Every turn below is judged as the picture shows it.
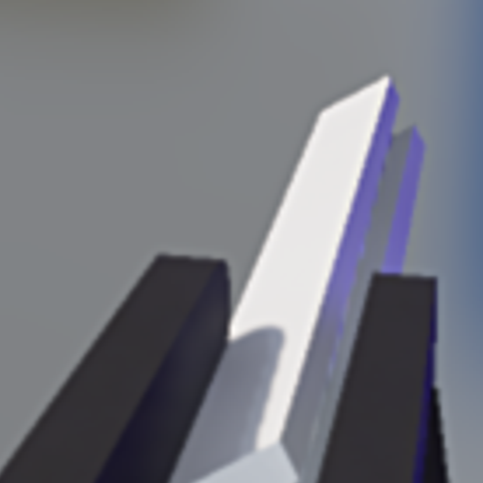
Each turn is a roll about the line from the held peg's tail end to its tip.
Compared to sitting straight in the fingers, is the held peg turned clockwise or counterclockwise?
counterclockwise
